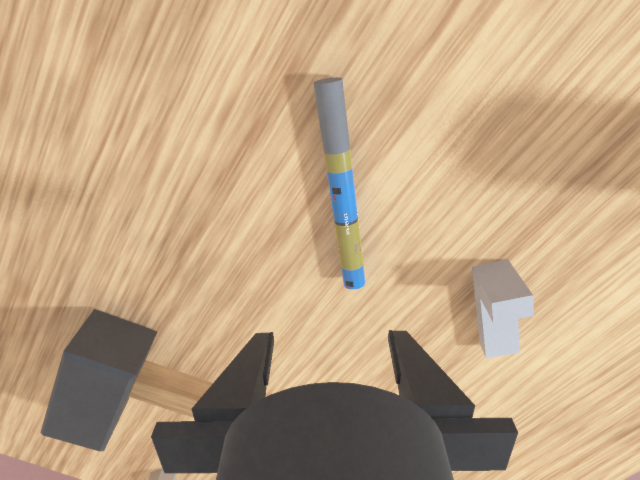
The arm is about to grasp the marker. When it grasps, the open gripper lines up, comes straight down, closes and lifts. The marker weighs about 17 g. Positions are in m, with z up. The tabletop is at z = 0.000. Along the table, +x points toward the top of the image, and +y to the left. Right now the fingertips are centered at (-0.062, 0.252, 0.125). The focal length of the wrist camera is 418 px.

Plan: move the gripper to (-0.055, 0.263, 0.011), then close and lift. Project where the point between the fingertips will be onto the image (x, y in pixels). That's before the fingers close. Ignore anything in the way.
(310, 202)

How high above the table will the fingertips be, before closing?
0.011 m

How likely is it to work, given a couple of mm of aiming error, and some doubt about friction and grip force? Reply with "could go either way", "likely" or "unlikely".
unlikely

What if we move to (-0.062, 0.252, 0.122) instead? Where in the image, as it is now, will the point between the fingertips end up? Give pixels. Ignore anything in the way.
(330, 330)

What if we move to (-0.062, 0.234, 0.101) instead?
(367, 299)
